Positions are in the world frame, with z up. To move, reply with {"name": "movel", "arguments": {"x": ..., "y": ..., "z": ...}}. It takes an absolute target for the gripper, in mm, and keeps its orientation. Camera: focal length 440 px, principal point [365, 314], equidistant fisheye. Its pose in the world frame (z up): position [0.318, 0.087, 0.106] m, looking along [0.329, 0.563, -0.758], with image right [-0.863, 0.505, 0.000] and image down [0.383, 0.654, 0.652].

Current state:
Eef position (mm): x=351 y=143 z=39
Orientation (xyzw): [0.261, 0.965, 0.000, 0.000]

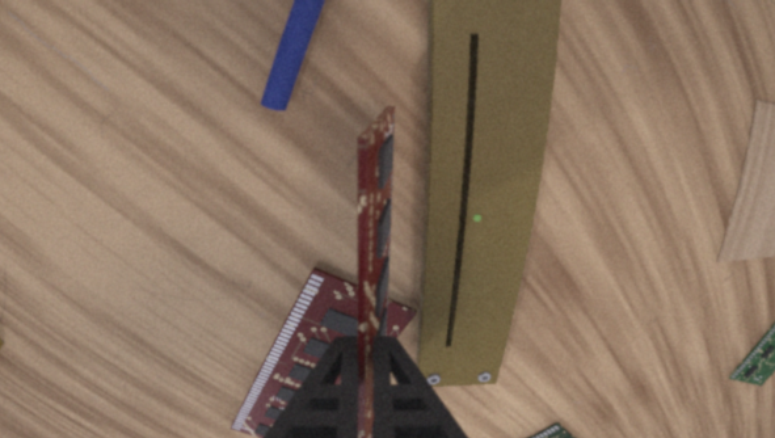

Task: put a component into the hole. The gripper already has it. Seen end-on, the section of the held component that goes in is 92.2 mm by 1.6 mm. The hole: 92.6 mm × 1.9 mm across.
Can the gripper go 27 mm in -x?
{"name": "movel", "arguments": {"x": 324, "y": 143, "z": 39}}
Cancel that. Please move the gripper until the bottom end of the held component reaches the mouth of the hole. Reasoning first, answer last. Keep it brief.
Now at x=351 y=143 z=39
Move by x=-25 y=-5 z=-6
x: 351 - 25 = 326
y: 143 - 5 = 138
z: 39 - 6 = 33
=> {"name": "movel", "arguments": {"x": 326, "y": 138, "z": 33}}
